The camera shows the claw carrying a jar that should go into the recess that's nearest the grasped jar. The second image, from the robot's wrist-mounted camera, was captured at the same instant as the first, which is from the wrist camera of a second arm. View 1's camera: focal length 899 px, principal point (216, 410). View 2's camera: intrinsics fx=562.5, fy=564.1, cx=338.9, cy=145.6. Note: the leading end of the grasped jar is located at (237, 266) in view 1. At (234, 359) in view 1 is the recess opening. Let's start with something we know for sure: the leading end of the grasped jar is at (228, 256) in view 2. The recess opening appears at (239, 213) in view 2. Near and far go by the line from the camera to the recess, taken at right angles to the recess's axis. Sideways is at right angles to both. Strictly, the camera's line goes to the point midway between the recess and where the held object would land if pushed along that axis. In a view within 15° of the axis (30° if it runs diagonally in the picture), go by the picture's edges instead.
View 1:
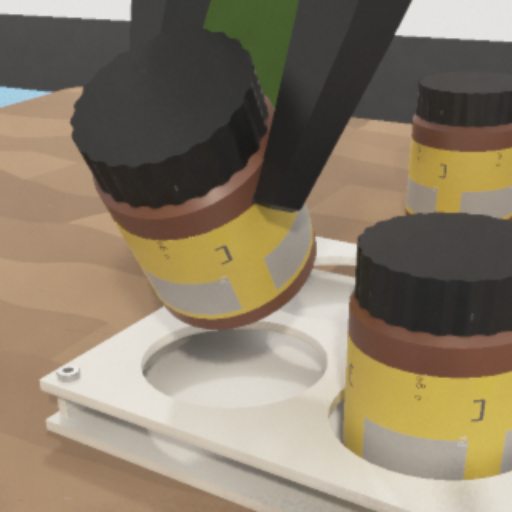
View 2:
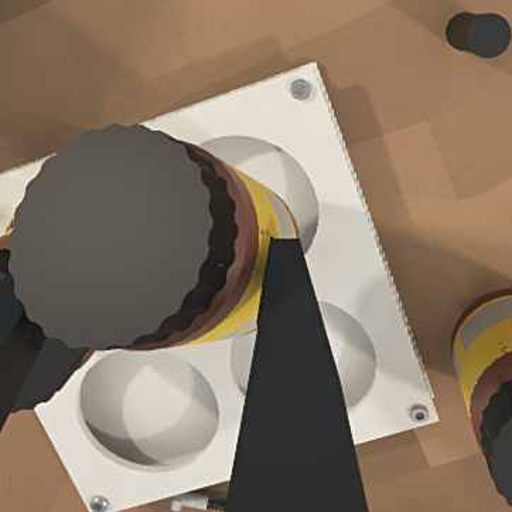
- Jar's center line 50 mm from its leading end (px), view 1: (169, 117)
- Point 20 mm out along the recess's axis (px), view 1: (232, 291)
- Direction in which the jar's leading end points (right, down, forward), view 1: [0.31, 0.51, 0.80]
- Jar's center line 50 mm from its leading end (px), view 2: (126, 235)
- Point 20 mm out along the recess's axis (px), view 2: (225, 237)
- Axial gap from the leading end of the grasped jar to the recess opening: 25.5 mm
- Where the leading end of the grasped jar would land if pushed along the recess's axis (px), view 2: (245, 222)
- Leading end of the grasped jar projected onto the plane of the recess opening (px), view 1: (239, 353)
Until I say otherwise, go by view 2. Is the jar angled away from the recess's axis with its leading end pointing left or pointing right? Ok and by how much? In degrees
Right, 23.0°
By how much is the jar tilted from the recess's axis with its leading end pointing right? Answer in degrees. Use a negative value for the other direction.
+23.0
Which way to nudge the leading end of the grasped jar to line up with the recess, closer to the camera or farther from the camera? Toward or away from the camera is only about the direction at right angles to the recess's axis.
Closer
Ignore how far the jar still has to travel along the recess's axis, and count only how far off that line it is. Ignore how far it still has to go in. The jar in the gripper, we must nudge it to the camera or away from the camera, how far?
To the camera, 1.8 mm.
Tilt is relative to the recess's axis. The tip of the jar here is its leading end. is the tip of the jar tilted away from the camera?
yes
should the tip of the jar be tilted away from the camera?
no
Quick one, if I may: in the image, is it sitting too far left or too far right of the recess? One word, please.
right
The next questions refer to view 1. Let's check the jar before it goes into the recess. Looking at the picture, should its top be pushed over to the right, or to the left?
Right
